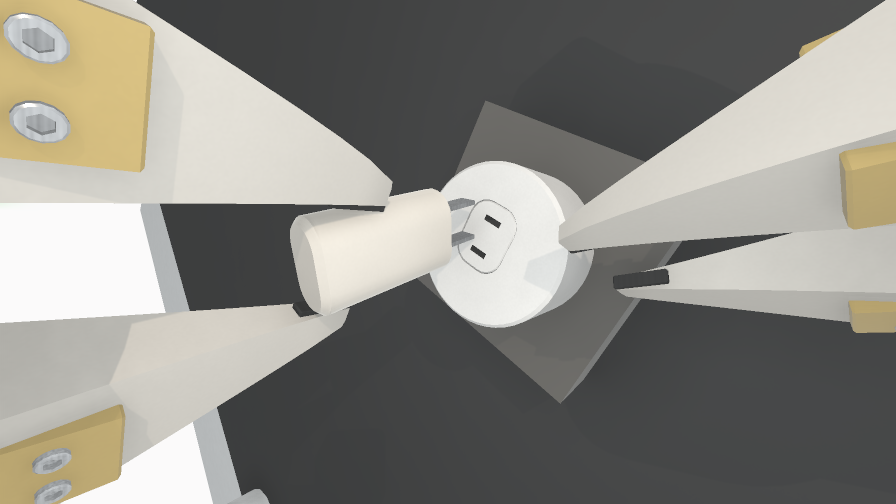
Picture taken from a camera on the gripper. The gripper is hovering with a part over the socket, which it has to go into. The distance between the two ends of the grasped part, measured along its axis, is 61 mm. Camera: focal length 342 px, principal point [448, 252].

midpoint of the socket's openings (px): [485, 236]
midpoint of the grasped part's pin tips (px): [468, 218]
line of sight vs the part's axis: 44 degrees
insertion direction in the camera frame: [0.63, -0.04, 0.78]
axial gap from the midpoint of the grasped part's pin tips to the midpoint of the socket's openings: 2.6 mm
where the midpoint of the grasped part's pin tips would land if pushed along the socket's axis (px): [472, 218]
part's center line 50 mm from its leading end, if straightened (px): [354, 210]
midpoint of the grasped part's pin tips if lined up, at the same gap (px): [481, 236]
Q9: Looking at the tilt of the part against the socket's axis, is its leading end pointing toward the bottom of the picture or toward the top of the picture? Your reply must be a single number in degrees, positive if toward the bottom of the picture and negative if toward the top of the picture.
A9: -14
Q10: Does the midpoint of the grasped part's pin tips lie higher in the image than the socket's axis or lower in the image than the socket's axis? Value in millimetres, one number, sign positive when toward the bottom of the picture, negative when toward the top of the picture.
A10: -6.7
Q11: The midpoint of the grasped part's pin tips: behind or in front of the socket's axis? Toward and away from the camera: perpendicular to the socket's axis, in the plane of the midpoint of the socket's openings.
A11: behind
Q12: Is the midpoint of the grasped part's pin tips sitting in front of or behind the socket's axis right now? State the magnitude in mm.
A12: behind, 5.7 mm
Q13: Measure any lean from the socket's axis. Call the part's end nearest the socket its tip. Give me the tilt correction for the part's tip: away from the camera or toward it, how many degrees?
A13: Away from the camera, 7°
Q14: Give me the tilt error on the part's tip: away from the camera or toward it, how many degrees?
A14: Toward the camera, 7°
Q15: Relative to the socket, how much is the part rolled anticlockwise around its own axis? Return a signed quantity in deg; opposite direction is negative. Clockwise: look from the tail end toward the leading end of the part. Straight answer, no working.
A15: +17
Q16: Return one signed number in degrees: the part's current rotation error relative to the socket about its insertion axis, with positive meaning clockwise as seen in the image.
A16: -17
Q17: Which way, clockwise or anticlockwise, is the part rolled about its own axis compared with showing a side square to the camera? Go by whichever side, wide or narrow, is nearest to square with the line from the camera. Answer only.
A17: clockwise
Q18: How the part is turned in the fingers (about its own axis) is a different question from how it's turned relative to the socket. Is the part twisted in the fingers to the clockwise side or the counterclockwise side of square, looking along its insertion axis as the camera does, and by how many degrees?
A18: the counterclockwise side, 17 degrees
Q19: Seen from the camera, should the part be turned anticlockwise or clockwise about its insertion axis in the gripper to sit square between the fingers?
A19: Clockwise
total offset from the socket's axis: 8.8 mm
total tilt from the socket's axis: 16 degrees
